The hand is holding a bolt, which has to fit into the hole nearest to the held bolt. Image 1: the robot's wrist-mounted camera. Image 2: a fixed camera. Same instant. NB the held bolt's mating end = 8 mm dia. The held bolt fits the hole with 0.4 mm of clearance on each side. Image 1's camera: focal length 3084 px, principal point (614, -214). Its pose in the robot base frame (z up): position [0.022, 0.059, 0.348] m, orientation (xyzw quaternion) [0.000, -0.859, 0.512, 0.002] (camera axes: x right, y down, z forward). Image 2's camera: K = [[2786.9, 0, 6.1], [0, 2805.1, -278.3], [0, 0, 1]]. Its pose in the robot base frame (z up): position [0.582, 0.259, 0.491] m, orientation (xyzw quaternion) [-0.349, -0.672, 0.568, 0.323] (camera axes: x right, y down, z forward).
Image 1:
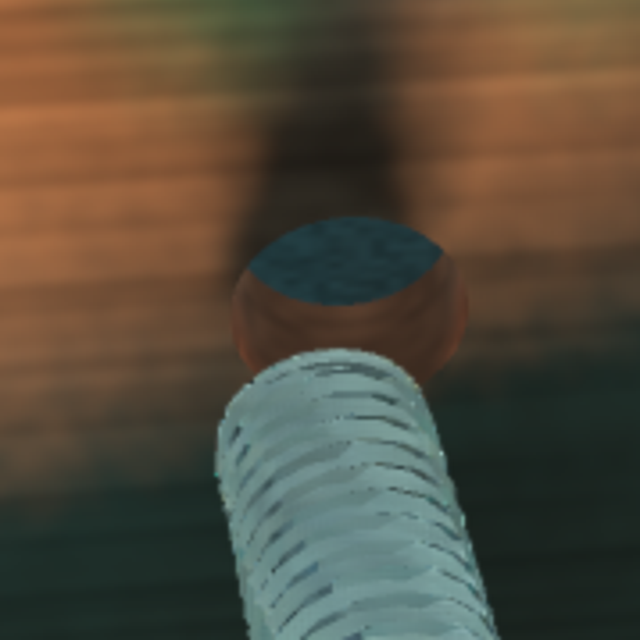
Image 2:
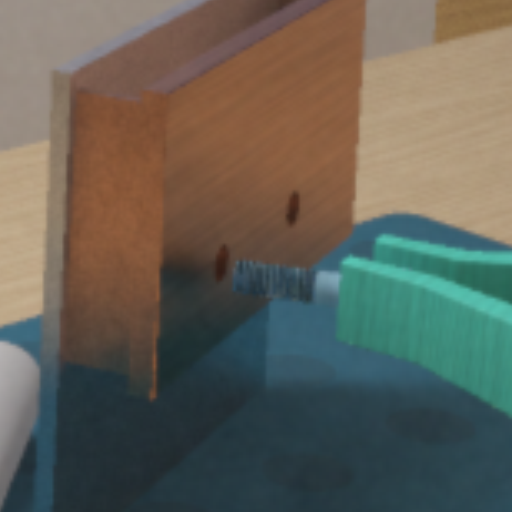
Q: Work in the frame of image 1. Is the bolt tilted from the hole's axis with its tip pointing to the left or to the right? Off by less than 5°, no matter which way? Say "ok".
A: left
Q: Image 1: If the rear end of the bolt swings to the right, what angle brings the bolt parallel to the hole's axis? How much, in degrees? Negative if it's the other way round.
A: -7.1
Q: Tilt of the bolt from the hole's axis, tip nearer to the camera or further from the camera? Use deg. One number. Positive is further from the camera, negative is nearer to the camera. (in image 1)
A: 0.3
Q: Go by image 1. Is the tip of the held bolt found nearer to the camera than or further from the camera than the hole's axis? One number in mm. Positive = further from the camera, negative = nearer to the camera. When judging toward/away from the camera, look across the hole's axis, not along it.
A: 1.8
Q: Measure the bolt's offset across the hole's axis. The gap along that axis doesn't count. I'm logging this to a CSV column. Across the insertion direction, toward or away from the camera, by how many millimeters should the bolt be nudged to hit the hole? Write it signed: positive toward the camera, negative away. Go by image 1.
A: 1.8
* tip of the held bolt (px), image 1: (321, 430)
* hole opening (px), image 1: (349, 313)
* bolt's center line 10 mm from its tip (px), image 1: (369, 621)
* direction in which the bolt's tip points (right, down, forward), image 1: [-0.24, -0.46, 0.86]
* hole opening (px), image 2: (221, 263)
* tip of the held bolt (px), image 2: (236, 275)
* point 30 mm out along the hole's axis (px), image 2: (344, 287)
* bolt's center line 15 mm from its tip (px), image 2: (300, 285)
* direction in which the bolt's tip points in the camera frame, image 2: [-0.94, -0.08, 0.32]
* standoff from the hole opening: 4.4 mm
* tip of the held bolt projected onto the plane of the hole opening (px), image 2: (219, 272)
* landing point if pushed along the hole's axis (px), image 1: (317, 354)
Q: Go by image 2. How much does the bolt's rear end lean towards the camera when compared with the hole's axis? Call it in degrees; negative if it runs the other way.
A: -6.6
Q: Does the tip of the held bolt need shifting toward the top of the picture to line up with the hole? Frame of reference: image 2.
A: yes
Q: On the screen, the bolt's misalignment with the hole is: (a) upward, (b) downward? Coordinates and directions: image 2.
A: (b) downward
